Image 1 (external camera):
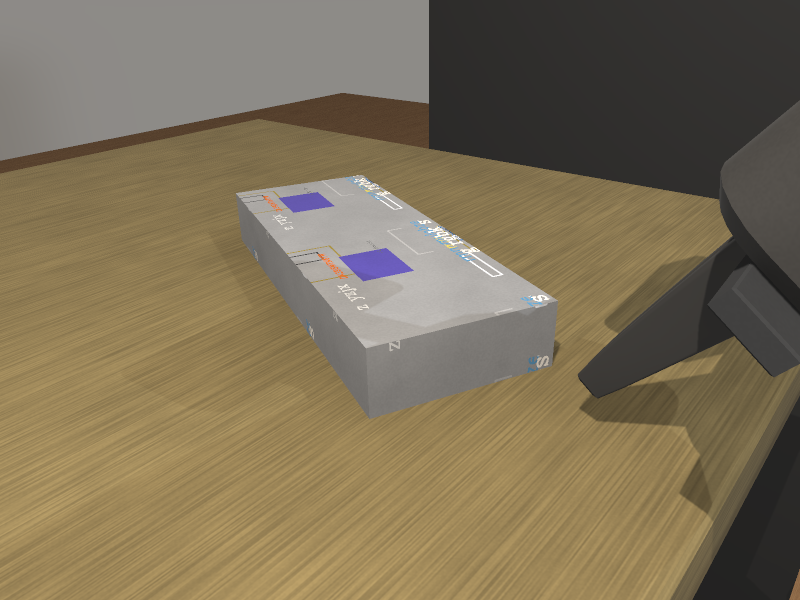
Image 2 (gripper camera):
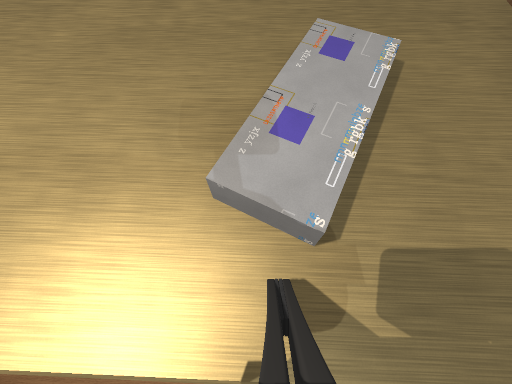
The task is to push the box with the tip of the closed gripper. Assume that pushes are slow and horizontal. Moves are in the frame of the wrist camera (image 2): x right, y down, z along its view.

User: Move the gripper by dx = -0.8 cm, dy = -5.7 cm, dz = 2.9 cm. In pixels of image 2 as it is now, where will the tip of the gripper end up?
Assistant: (261, 174)

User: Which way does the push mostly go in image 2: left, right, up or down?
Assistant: up

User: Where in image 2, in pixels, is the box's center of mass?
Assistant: (316, 111)

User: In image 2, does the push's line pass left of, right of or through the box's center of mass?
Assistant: Left of it

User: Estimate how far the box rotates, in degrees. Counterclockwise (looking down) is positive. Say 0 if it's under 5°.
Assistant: -8

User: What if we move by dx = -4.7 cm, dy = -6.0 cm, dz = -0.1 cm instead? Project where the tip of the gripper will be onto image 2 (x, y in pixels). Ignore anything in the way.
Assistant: (183, 165)

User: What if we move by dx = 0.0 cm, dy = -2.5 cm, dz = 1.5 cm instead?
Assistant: (275, 230)

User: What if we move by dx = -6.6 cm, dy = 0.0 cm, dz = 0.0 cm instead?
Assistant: (145, 286)

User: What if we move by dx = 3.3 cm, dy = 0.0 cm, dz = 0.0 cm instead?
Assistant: (344, 286)
